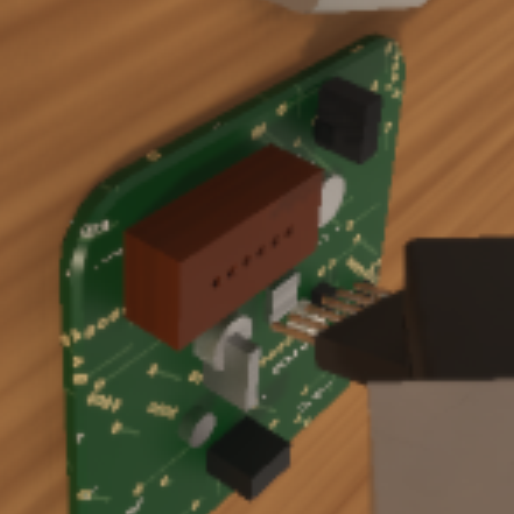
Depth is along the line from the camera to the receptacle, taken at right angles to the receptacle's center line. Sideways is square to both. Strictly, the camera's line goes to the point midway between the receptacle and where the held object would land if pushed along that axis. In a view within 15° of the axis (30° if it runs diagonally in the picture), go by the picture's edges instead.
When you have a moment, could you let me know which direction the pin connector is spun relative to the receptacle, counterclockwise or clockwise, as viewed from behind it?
Clockwise
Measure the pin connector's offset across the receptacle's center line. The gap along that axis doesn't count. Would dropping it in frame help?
No
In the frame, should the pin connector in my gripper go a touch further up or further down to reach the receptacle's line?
up
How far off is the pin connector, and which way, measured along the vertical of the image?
1.4 mm toward the bottom
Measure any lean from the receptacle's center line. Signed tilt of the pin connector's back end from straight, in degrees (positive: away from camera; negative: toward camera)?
-16°
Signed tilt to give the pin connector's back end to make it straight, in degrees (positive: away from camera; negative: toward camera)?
+16°
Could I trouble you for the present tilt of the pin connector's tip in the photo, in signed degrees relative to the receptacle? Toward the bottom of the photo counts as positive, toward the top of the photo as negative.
+8°
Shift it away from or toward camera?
Away
